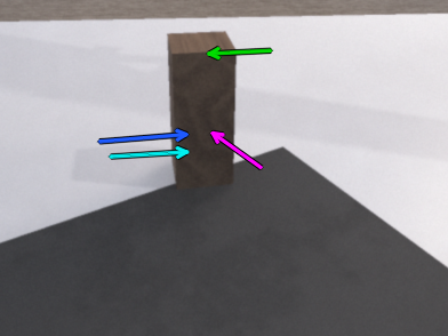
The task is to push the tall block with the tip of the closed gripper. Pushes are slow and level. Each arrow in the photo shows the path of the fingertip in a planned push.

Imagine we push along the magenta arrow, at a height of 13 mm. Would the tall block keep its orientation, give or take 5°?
No.
